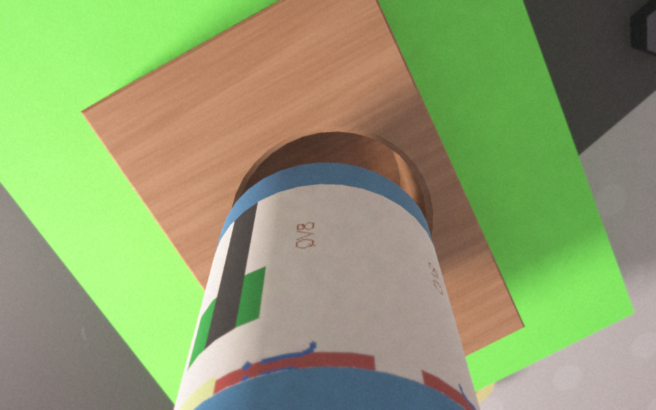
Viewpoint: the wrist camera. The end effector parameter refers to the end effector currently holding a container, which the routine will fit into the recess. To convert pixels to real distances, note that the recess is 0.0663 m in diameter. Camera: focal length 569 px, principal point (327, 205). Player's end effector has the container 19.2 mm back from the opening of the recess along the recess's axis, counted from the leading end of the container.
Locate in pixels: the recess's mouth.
(333, 227)
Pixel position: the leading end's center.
(325, 252)
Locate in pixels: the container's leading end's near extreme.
(298, 168)
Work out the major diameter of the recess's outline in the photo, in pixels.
192 px
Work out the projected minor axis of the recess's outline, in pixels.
177 px
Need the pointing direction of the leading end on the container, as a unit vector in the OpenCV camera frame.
[-0.01, -0.53, 0.85]
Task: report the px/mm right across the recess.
2.9
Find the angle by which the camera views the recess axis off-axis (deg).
23 deg
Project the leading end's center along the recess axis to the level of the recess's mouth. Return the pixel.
(319, 229)
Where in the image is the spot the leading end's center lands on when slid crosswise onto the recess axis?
(340, 250)
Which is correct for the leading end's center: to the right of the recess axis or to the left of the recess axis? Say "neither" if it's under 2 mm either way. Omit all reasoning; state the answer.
Left
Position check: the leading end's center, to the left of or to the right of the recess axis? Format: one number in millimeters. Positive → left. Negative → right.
+4.6
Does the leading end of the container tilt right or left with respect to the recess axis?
Right
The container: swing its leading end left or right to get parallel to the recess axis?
Left
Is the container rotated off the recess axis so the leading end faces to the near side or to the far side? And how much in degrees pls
Near side, 11 deg
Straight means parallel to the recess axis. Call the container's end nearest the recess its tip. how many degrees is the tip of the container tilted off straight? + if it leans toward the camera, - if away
+11°
